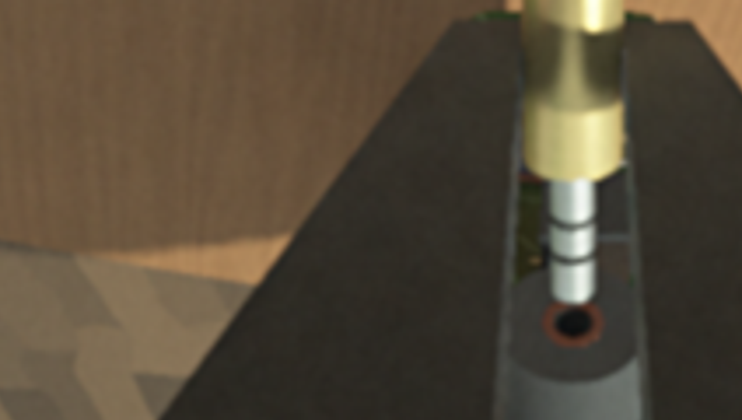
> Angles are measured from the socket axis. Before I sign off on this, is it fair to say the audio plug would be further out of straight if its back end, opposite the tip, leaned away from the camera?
Yes
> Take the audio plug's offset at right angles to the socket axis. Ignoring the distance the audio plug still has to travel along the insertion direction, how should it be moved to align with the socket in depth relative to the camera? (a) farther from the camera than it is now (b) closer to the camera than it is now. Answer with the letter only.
a
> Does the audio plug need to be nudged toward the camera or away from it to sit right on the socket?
Away from it
